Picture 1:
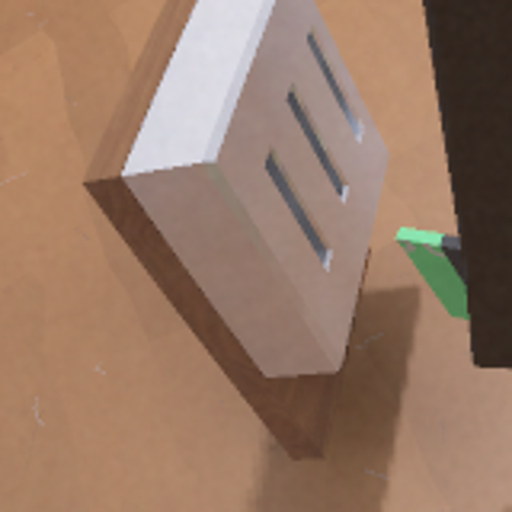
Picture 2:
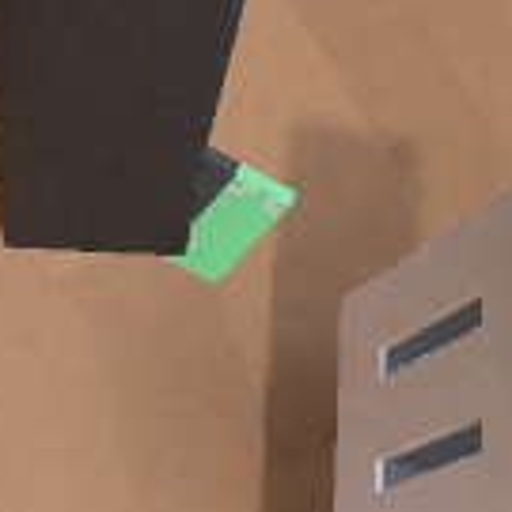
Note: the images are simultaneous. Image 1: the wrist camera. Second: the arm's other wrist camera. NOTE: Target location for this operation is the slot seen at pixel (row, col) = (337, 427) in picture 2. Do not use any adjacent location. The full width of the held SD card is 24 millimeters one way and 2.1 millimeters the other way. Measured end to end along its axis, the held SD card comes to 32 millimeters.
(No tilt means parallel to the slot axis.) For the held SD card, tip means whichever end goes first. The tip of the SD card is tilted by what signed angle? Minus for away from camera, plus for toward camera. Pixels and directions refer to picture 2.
+8°
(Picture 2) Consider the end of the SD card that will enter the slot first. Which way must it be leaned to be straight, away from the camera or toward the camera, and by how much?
Away from the camera, 8°
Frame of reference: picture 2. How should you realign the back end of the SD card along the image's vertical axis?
Tilt it down
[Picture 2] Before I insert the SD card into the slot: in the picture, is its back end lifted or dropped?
Lifted
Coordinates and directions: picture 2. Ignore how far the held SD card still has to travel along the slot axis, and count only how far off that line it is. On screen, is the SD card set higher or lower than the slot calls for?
higher
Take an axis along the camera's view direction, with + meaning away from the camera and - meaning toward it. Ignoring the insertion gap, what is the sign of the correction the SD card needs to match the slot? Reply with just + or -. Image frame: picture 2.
-
